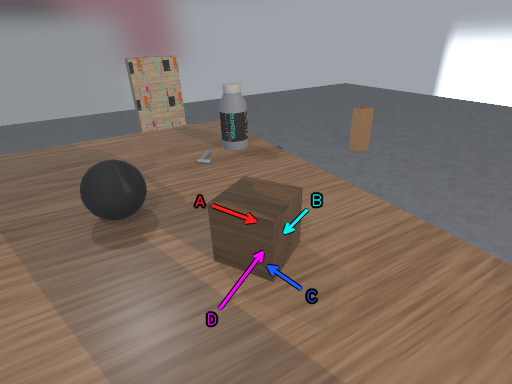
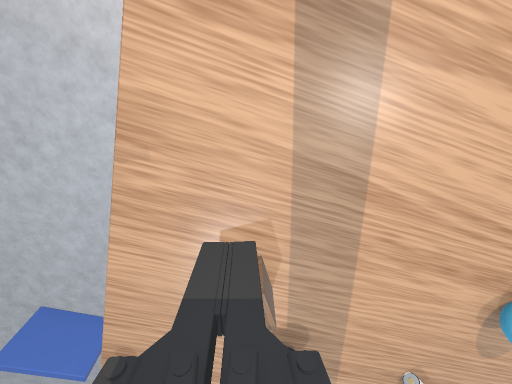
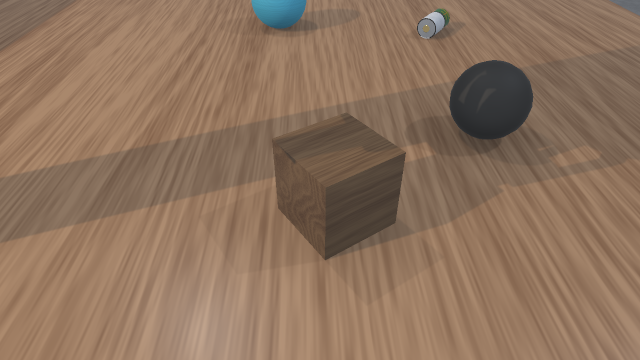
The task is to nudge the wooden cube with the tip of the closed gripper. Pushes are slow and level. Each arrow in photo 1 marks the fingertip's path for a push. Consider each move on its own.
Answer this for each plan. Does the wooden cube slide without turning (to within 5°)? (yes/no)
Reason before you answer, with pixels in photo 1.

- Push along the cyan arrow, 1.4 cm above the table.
Center of mass: (257, 224)
Path: (306, 210) to (284, 232)
Looking along the push, its line passes 1.5 cm left of the center of mass.
Pushing on the left turns it clockwise.
Answer: no

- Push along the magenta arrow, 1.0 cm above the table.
Center of mass: (257, 224)
Path: (220, 308) to (262, 252)
Looking along the push, its line passes 0.9 cm right of the center of mass.
Pushing on the right turns it counterclockwise.
Answer: no
